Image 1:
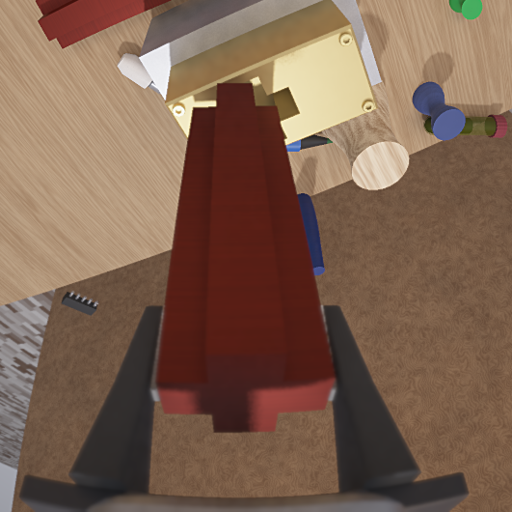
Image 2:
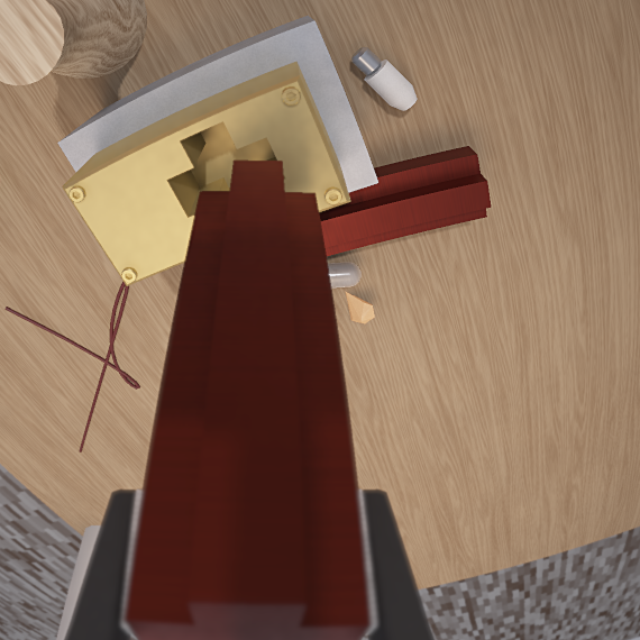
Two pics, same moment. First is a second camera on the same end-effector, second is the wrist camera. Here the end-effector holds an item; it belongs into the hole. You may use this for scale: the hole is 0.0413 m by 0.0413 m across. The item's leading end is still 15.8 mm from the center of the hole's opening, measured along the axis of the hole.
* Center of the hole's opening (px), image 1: [257, 115]
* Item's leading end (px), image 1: [234, 121]
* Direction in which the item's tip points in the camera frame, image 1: [-0.02, -0.49, 0.87]
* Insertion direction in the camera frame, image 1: [-0.06, -0.57, 0.82]
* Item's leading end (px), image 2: [257, 211]
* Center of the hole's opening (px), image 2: [225, 178]
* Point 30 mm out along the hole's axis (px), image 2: [216, 209]
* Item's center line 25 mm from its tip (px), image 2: [256, 249]
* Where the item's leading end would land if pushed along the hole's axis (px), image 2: [259, 195]
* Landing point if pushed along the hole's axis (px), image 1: [233, 105]
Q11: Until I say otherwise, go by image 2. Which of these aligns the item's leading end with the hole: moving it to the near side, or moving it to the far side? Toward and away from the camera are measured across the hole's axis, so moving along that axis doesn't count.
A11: Near side
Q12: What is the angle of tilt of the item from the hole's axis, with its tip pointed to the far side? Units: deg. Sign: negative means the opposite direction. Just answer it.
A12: -5
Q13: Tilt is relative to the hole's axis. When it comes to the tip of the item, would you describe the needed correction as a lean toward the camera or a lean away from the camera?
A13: Away
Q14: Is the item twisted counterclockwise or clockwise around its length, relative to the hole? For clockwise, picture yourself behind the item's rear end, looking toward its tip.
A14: Clockwise
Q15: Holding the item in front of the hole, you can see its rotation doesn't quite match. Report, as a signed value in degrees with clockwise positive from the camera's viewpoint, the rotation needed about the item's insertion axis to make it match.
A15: -25 degrees
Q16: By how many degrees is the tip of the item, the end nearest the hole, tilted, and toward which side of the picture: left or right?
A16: 3° to the left
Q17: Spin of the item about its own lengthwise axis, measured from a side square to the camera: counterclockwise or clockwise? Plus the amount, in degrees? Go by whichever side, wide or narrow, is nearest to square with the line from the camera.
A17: Counterclockwise, 1°
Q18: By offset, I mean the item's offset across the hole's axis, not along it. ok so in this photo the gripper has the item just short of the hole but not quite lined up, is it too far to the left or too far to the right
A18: too far to the right
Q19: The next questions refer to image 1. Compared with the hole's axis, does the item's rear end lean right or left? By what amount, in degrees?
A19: Left, 1°
